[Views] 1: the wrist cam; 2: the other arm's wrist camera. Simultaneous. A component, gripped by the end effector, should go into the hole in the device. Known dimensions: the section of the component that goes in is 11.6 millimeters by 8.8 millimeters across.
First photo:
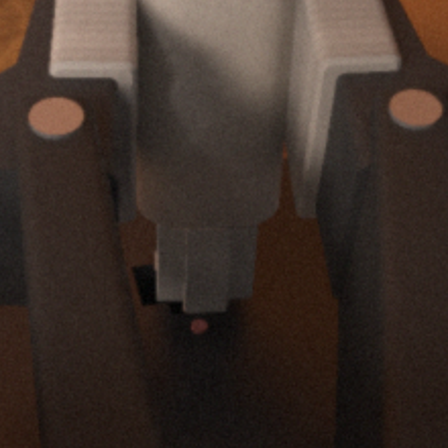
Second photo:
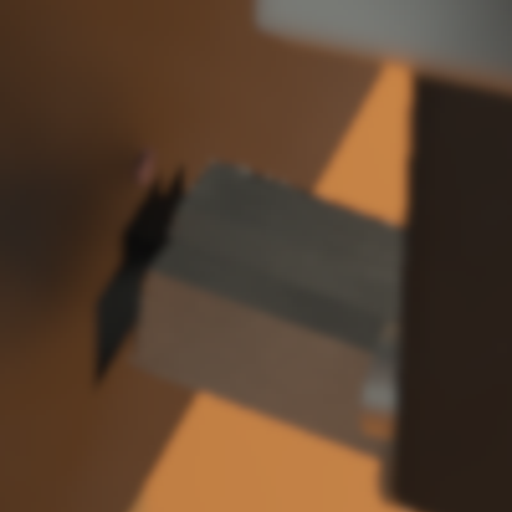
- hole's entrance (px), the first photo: [183, 279]
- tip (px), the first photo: [202, 282]
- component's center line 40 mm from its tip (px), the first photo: [214, 15]
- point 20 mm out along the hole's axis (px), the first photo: [185, 168]
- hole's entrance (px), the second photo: [139, 276]
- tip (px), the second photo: [179, 262]
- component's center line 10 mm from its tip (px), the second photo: [347, 324]
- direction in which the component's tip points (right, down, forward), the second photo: [-0.90, -0.36, 0.26]
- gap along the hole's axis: 3 mm
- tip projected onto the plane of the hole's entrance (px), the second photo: [129, 245]
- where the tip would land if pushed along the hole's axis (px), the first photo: [202, 298]

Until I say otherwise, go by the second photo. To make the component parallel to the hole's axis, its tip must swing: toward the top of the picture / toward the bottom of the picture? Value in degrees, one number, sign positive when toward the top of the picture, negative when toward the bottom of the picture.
-2

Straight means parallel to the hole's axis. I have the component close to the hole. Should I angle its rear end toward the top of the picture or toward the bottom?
Top

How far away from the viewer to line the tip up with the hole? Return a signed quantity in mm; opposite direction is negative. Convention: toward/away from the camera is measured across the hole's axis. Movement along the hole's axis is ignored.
+4

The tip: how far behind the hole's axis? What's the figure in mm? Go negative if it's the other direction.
-4

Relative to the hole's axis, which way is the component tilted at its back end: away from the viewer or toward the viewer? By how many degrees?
away, 1 degree

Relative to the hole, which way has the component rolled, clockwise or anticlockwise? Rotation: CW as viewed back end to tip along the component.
clockwise

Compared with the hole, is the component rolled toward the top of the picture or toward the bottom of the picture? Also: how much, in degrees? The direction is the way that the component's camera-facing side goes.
up, 11 degrees
